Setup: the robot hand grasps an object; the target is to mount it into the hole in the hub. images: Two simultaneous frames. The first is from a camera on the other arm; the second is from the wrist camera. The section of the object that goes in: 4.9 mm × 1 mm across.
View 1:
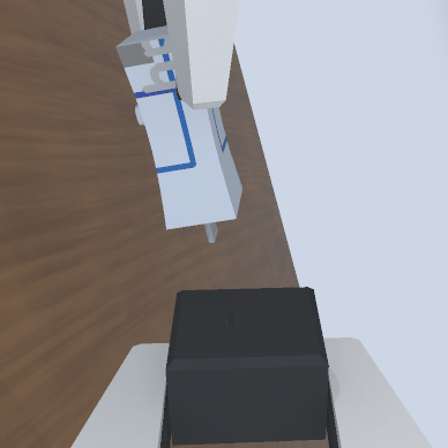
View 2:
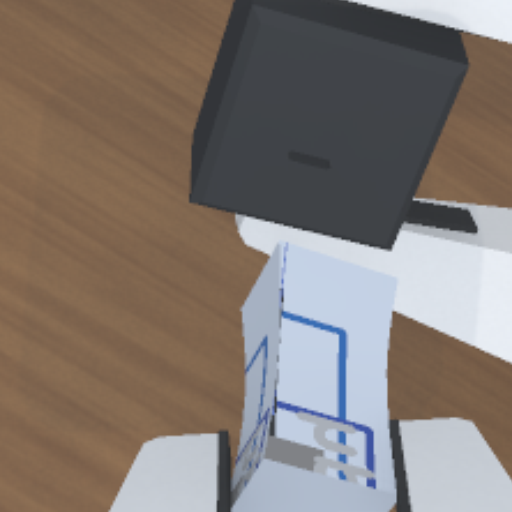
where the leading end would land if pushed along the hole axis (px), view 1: x=217, y=321
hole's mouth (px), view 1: x=229, y=317
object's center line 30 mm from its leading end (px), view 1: x=164, y=38
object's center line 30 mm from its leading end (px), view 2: x=310, y=502
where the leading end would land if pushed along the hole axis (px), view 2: x=313, y=177
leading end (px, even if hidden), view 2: x=320, y=258

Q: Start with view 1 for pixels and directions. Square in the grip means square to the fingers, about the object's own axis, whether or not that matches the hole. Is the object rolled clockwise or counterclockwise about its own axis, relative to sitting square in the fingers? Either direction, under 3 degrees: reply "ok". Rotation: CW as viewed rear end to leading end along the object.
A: clockwise
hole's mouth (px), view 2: x=309, y=160
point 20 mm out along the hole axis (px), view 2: x=318, y=266

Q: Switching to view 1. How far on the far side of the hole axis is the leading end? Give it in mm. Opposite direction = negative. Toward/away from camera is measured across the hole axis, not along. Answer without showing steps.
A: -1.0
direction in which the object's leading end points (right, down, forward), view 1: [0.17, 0.87, 0.47]
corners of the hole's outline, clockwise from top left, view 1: x=226, y=309, x=233, y=309, x=233, y=325, x=226, y=325
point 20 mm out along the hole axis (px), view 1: x=225, y=206
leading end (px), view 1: x=213, y=236
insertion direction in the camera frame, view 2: [-0.08, -0.59, 0.80]

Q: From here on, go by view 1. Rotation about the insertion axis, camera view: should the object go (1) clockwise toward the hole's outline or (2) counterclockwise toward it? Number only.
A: 2

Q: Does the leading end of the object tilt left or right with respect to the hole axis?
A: right

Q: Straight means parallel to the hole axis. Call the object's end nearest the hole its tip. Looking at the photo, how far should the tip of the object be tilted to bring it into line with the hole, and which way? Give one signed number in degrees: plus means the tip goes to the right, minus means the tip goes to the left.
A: -10°

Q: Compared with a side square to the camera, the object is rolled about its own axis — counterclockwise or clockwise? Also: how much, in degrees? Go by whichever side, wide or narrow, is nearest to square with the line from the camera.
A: clockwise, 12 degrees

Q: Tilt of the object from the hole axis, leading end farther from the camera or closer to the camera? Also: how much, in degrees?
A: closer, 2 degrees

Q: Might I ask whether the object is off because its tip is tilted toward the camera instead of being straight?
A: Yes
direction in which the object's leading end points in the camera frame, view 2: [0.00, -0.72, 0.70]

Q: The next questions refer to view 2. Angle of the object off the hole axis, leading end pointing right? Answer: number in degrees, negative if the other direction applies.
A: 5
